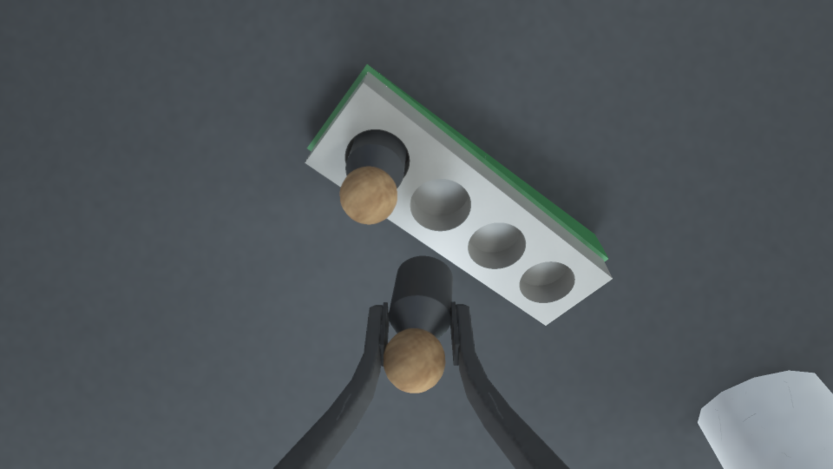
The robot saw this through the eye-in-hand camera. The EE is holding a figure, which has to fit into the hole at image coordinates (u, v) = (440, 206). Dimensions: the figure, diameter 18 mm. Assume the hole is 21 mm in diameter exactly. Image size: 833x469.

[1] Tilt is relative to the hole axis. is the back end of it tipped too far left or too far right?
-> left
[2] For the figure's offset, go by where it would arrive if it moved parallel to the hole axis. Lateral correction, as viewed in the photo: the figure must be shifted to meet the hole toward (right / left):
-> Right
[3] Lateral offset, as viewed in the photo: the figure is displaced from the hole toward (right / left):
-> Left
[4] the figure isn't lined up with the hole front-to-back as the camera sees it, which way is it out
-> back, away from the camera
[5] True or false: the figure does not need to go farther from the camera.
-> True
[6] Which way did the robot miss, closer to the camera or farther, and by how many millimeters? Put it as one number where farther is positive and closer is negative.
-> +13 mm
